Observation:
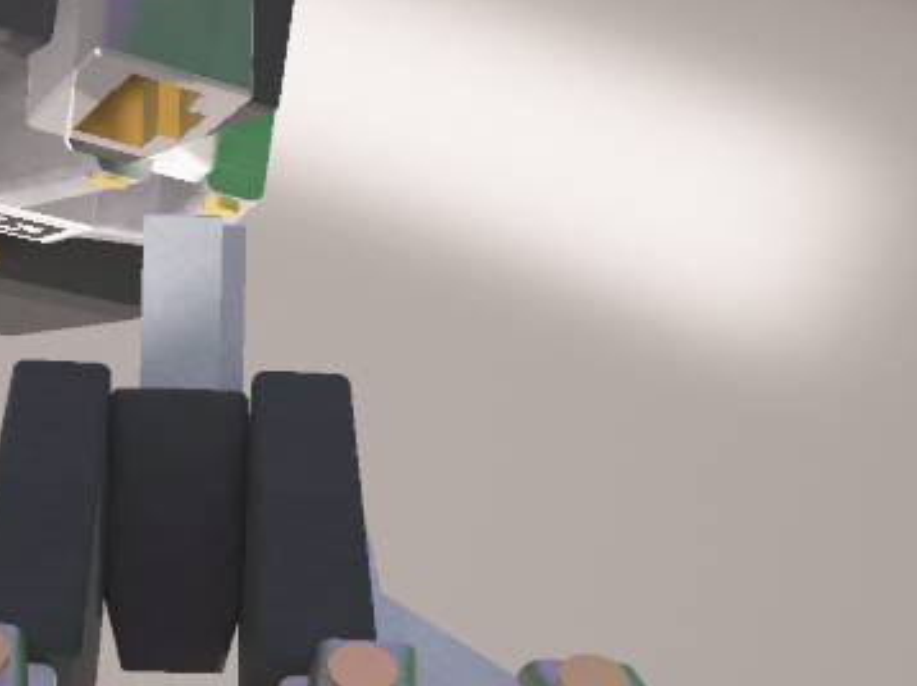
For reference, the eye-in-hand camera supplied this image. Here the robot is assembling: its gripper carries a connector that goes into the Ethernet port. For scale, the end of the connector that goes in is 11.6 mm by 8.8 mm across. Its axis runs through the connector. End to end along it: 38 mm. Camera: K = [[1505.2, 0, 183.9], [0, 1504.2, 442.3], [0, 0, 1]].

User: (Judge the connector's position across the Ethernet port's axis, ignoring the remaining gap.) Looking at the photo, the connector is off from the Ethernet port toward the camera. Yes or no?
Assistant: No

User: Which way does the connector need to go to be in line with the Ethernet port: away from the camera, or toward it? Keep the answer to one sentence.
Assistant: It needs to go toward the camera.

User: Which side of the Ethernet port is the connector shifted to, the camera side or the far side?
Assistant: The far side, 0.7 mm.

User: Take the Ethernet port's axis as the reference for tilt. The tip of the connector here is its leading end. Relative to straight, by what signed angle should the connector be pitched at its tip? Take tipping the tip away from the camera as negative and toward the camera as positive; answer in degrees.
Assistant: -12.0°

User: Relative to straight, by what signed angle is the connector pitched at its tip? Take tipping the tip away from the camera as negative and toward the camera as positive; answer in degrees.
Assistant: +12.0°

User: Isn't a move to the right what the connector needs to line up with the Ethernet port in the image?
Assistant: No
